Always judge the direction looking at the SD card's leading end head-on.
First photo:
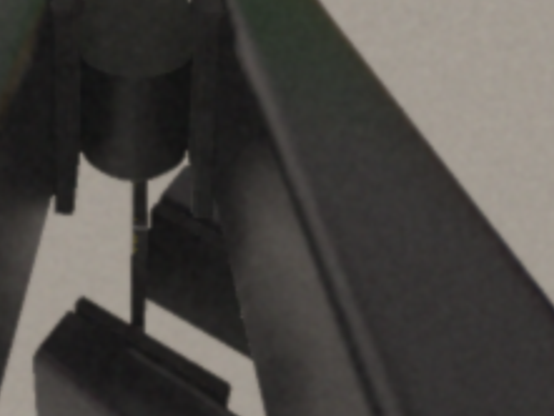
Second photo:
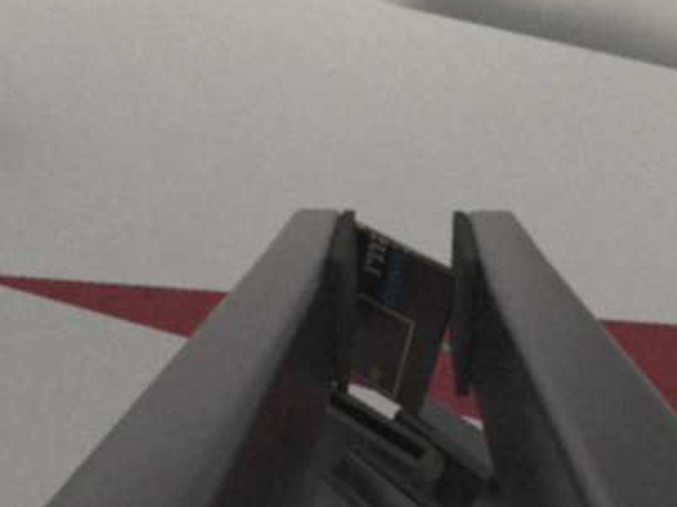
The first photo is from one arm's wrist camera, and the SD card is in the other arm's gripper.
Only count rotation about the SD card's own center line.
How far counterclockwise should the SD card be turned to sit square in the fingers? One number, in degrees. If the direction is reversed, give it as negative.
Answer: -33
